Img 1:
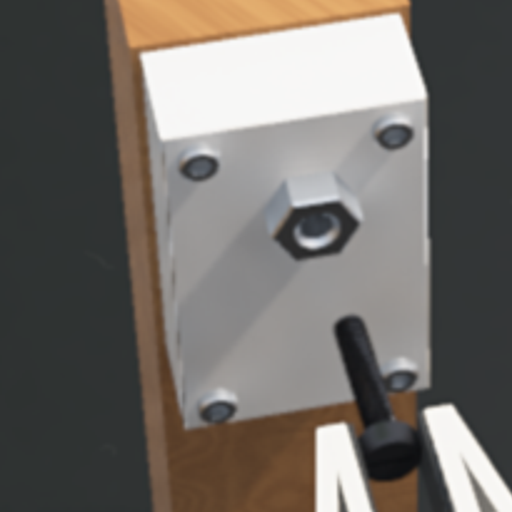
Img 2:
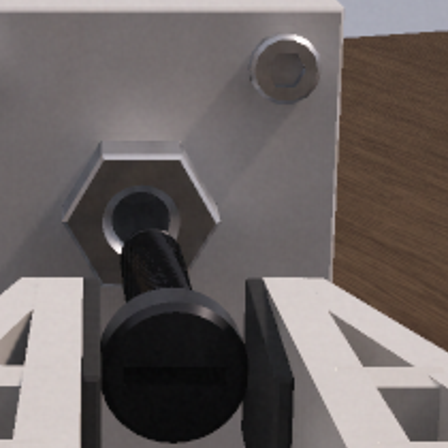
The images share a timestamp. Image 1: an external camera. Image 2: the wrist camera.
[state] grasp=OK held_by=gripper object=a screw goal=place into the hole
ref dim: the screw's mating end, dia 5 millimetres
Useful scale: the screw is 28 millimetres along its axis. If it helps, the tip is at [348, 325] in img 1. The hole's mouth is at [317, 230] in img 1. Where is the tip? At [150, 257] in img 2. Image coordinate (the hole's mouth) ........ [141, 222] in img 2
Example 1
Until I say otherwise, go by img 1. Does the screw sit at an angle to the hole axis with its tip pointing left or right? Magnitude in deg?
1° left

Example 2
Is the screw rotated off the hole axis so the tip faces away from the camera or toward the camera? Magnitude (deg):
1° away

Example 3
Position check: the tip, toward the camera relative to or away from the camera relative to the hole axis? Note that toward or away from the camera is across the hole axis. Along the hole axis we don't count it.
Toward

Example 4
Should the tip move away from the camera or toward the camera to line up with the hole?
Away
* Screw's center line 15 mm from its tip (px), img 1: [371, 398]
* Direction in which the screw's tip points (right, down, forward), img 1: [-0.22, -0.59, 0.78]
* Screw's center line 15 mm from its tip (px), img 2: [162, 315]
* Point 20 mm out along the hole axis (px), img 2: [148, 288]
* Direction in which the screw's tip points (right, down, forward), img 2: [0.00, -0.26, 0.97]
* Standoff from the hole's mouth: 24.2 mm
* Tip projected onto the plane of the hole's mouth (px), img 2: [142, 181]
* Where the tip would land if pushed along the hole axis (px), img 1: [316, 212]

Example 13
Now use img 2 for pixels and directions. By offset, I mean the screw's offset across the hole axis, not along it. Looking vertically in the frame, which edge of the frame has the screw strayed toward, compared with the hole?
The top edge

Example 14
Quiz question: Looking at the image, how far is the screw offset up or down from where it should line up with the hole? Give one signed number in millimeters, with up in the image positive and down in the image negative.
+3.9 mm
